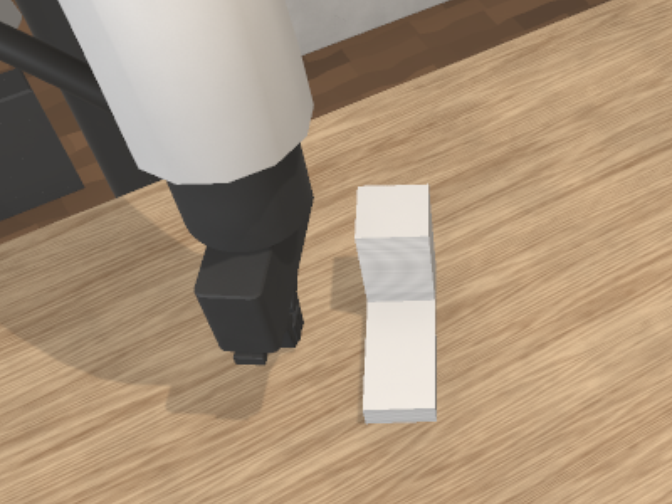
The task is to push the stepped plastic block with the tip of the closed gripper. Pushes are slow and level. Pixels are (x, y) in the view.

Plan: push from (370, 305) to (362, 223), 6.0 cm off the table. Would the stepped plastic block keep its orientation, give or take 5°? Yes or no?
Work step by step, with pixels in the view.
In the view, it goes mostly up.
The center of mass is at (399, 283). Projected to the push's height, it's at (392, 238).
The push's line passes left of the center of mass.
Pushing up, left of the center of mass, turns it clockwise.
Answer: No
